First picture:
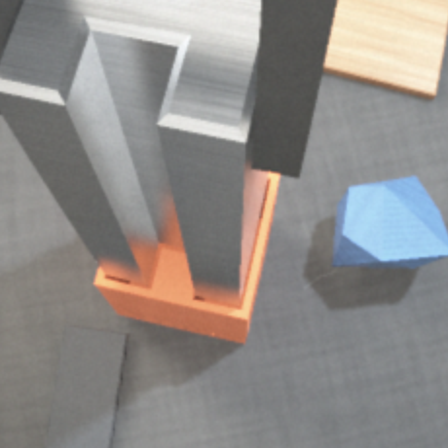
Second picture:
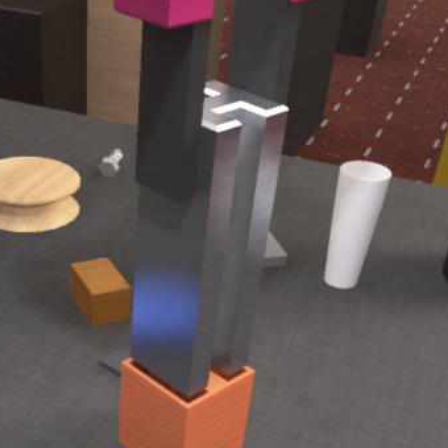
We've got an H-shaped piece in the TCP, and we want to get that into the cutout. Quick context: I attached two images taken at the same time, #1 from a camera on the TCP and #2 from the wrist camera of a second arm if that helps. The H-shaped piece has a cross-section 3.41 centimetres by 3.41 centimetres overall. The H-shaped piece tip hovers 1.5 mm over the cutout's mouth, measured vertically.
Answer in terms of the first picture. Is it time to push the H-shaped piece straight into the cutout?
Yes. It's lined up and straight, so slide it straight in.
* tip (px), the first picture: [187, 226]
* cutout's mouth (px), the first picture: [188, 228]
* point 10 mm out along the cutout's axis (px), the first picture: [186, 216]
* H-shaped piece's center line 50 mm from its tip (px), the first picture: [174, 154]
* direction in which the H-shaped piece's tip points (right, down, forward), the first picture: [0.00, 0.41, 0.91]
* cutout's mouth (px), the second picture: [188, 366]
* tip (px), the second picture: [188, 363]
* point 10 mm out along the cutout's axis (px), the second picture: [190, 346]
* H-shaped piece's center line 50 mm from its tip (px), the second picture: [199, 256]
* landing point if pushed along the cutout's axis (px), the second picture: [188, 366]
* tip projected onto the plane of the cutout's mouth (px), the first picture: [188, 228]
